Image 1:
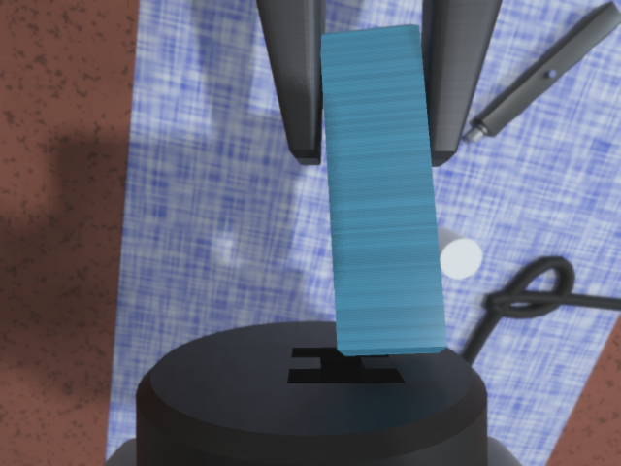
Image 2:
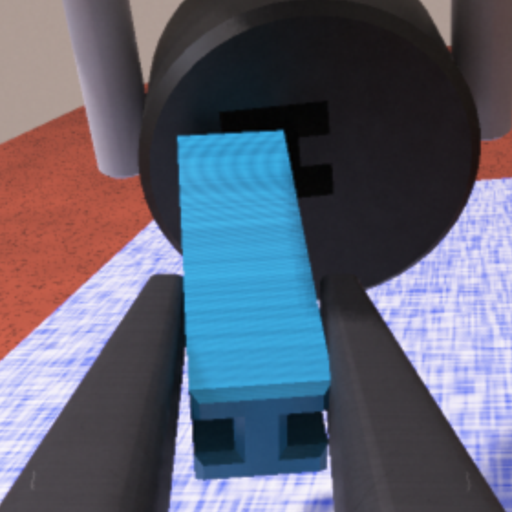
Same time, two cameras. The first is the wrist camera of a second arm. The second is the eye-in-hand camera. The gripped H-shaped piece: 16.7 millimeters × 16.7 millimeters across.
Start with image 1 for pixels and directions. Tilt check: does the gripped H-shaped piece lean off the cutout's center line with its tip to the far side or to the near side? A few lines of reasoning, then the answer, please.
Tip at [386, 346]
50 mm back along its center line: [367, 75]
If it were straight, that would be at [386, 58]
The difference has a component of 13.5 px to the far side
At about 2.3 px/mm, that's 13.5 / 2.3 = 5.9 mm
Its tail end leans asin(5.9 / 50) = 7° that way, so its tip points to the near side
So: Near side

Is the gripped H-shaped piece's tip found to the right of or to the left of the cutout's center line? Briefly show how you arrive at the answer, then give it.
Tip at [386, 346], cutout at [341, 362]
Gap along the axis ≈ 2.5 mm
Pushed straight in, it lands at [386, 360]
Its miss has a component of 45.3 px right
Scale that way ≈ 5.83 px/mm
Offset = 45.3 / 5.83 = 7.8 mm
So: Right

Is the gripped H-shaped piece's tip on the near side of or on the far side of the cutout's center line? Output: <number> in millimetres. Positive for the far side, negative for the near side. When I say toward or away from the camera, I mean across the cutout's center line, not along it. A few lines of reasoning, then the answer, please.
Image 1: tip at [386, 346], cutout at [341, 362]
Image 2: tip at [231, 172], cutout at [278, 154]
Let g be the gap along the axis, d the offset away from image 1's camera, and s the offset to the right in image 1
s ≈ 7.8 mm
In image 1 it looks 2.9 mm out along the axis: 0.95 g + 0.33 d - 0.02 s = 2.9
In image 2 it looks 2.1 mm out along the axis: 0.47 g + 0.87 d - 0.13 s = 2.1
Solving: g = 2.4 mm, d = 2.3 mm
So: 2.3

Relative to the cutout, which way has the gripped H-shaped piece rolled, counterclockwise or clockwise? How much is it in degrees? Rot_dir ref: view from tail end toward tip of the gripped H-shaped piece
Clockwise, 5 degrees

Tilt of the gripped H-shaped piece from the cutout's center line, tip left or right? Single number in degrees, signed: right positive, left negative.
4

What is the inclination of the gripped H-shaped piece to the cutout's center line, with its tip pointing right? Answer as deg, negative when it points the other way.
4
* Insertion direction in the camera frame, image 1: [0.00, 1.00, 0.01]
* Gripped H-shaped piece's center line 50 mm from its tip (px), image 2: [258, 409]
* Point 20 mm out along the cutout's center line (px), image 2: [284, 217]
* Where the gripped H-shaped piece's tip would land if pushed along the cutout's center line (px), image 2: [230, 164]
